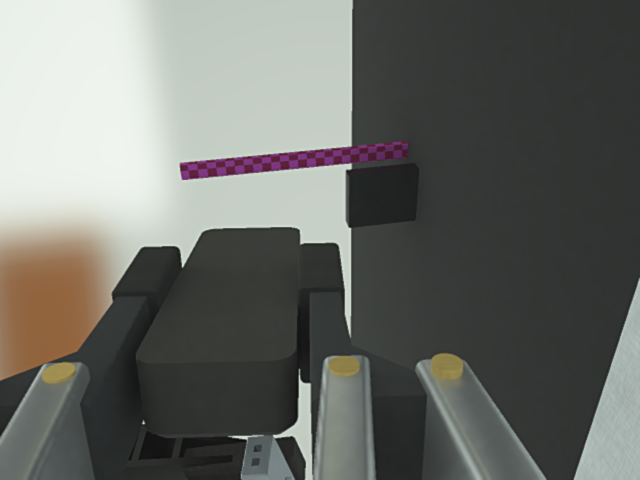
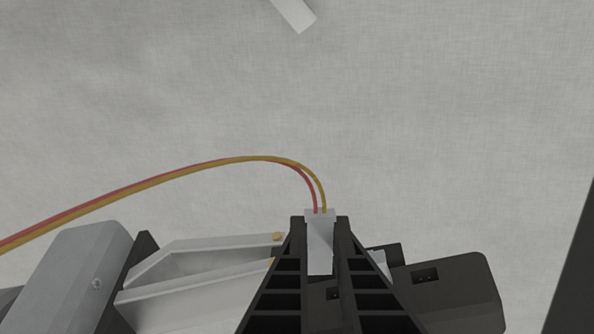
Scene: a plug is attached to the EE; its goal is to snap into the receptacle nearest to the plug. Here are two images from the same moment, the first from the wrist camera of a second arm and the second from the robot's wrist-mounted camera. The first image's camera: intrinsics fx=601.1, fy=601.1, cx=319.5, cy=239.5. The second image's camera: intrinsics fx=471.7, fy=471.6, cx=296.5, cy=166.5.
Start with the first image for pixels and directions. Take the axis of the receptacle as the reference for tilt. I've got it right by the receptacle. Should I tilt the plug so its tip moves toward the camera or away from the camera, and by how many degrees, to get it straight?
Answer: Tip away from the camera, 18°

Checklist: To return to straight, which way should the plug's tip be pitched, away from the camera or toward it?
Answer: The tip should be pitched 18° away from the camera.

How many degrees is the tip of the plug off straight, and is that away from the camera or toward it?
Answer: 18°, toward the camera

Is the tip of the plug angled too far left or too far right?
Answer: Too far left

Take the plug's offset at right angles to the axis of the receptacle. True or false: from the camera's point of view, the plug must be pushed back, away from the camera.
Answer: True

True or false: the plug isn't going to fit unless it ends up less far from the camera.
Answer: False

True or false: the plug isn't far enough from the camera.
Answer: True
